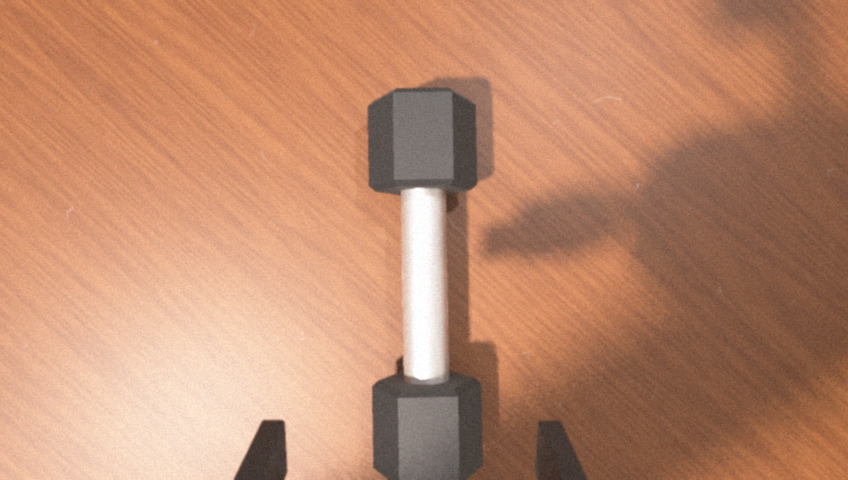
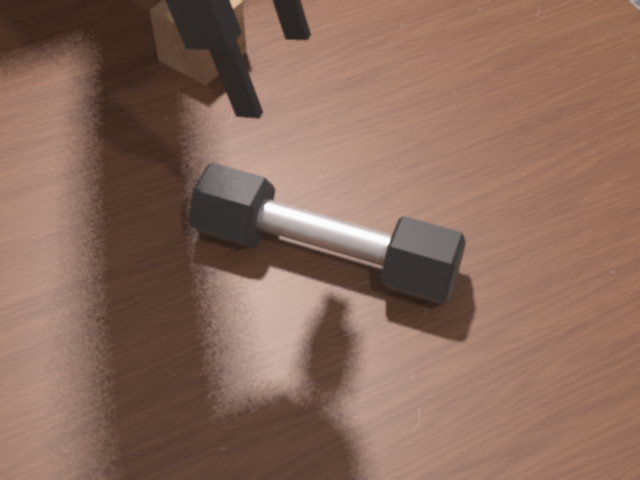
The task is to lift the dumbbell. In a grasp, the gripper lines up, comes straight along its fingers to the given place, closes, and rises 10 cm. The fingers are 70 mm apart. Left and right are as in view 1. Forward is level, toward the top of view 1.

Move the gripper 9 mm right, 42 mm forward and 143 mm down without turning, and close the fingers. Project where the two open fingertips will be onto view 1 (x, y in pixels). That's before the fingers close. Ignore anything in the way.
(364, 274) and (493, 275)

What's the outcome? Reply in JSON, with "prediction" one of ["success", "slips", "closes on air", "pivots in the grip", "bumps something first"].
{"prediction": "success"}
